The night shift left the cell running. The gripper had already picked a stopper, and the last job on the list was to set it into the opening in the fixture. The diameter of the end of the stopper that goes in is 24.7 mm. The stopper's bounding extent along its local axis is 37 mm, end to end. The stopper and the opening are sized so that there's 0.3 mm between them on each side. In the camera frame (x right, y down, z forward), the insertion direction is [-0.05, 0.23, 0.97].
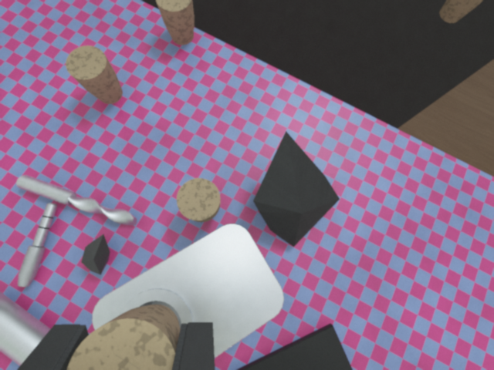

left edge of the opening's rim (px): [125, 330]
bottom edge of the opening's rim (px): [151, 361]
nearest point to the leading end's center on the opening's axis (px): [135, 349]
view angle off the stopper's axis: 18°
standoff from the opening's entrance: 24 mm
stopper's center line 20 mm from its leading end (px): [140, 351]
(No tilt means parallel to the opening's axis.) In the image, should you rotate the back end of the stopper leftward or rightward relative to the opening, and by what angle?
Leftward, 4°
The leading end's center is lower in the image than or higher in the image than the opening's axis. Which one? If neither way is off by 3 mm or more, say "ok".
higher
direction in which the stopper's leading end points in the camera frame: [-0.13, 0.23, 0.97]
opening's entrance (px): [153, 330]
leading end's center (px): [153, 331]
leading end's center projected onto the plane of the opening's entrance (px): [168, 315]
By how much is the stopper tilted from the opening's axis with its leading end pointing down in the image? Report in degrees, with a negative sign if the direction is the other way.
0
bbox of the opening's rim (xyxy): [125, 300, 181, 361]
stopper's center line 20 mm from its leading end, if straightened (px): [135, 351]
